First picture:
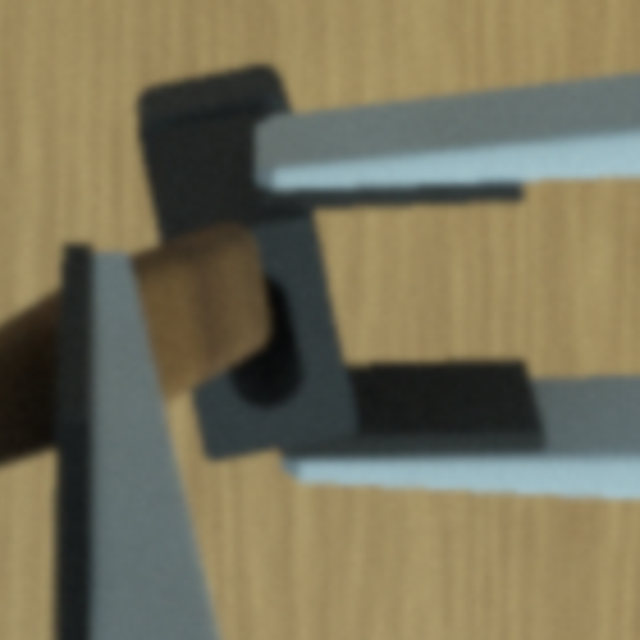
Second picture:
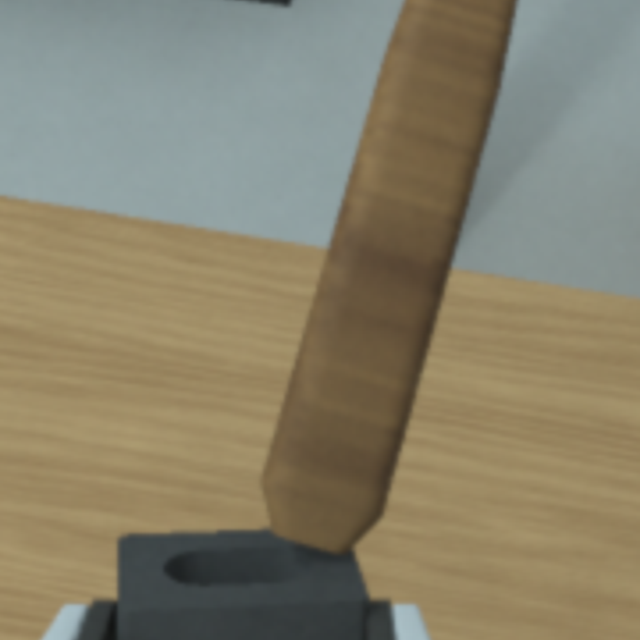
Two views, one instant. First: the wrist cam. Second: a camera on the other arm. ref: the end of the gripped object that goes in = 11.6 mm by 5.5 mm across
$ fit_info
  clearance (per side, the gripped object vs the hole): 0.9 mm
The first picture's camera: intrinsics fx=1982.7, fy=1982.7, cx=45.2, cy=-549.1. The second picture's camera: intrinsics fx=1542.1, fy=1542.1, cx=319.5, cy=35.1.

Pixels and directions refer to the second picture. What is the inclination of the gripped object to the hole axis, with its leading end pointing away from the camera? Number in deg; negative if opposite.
-16.2
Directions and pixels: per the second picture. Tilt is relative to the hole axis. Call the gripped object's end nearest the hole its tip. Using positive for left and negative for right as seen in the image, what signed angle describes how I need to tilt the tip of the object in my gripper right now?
-16.1°
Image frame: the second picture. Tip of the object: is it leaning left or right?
Left.
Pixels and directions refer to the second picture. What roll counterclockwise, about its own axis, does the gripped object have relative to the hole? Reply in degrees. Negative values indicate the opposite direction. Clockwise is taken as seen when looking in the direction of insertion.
-1.5
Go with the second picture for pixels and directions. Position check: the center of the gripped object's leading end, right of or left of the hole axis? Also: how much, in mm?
Right, 6 mm
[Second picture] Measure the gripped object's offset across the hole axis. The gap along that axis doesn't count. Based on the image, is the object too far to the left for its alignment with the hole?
No
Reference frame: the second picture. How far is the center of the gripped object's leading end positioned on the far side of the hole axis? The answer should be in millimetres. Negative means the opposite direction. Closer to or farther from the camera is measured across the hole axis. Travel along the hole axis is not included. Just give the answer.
1
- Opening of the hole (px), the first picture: (259, 339)
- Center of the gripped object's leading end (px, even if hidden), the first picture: (244, 283)
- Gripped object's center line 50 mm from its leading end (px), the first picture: (91, 354)
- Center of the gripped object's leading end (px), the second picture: (309, 542)
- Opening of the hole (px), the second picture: (238, 565)
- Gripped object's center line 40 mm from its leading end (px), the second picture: (428, 119)
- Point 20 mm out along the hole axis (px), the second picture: (240, 347)
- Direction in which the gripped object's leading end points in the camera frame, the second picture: [-0.28, 0.94, -0.18]
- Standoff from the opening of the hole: 2 mm
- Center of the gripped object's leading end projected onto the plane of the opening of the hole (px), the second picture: (308, 561)
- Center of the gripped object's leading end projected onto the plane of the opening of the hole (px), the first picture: (242, 276)
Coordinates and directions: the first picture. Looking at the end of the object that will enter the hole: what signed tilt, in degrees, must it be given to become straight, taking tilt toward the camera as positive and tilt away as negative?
18.1°
